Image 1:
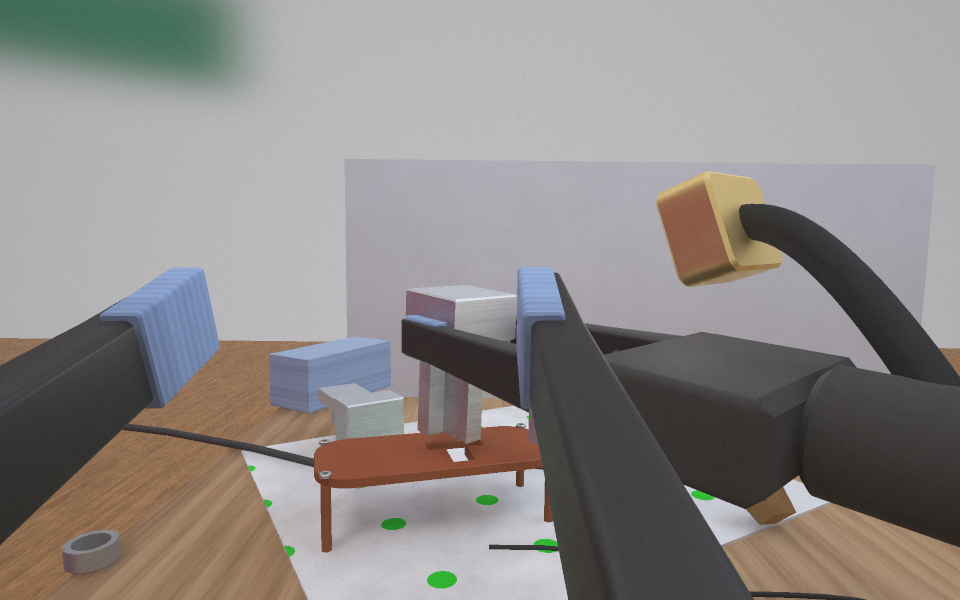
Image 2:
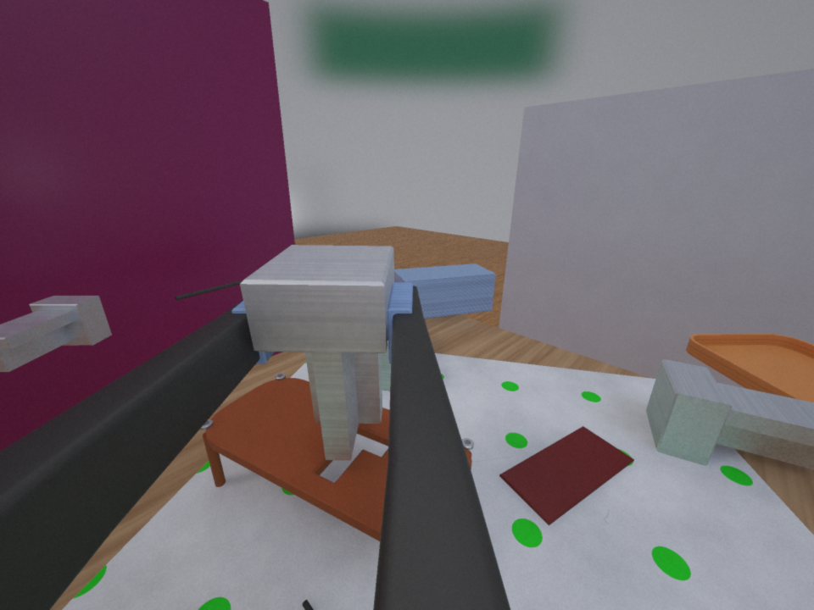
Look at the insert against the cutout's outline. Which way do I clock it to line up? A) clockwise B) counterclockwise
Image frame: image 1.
A

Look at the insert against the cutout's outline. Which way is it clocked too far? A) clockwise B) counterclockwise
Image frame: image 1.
B

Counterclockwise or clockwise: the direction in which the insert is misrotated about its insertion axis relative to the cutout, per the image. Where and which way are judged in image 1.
counterclockwise

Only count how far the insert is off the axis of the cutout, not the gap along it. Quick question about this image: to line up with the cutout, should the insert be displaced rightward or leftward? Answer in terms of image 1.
It should be displaced rightward.

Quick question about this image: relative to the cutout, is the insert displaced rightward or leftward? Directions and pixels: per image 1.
It's displaced leftward.

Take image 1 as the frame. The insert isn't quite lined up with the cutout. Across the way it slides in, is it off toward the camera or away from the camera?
away

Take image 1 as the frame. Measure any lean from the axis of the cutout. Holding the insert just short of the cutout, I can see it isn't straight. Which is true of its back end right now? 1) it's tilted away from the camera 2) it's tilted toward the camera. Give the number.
2

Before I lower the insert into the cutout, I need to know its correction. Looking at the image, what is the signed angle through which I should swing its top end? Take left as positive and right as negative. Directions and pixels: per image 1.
2°

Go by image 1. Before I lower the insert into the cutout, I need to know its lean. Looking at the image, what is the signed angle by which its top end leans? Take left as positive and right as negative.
-2°

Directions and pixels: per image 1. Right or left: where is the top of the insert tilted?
right
